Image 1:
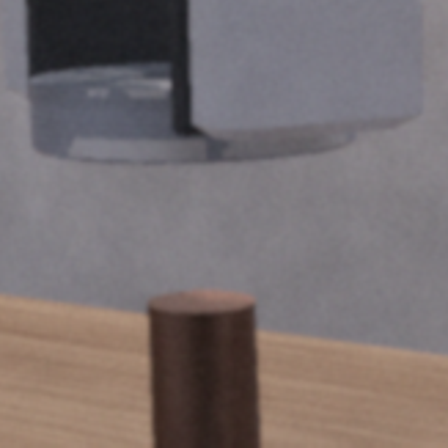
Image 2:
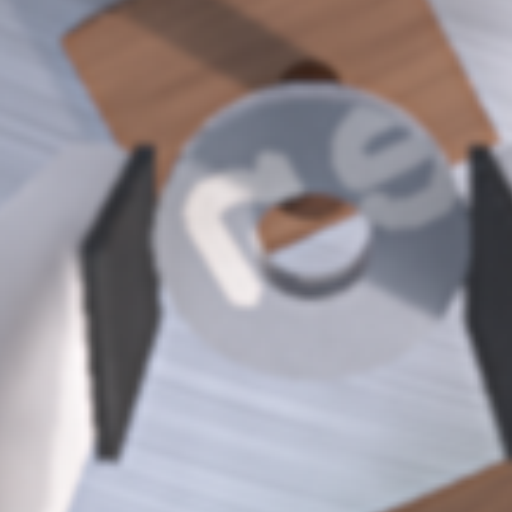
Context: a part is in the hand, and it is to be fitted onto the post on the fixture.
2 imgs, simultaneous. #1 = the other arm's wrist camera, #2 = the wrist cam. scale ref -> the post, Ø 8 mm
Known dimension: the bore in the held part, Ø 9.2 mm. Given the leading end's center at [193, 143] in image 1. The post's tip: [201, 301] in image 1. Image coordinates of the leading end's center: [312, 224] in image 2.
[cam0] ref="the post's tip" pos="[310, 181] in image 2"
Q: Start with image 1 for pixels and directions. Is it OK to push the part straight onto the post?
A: Yes. It's lined up and straight, so guide it straight on.
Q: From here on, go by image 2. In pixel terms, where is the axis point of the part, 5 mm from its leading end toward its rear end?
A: [312, 247]
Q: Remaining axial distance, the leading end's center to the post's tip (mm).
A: 11.4 mm
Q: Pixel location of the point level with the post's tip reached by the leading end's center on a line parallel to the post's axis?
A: [311, 180]
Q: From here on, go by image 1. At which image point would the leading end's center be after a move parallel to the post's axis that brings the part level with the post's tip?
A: [199, 301]
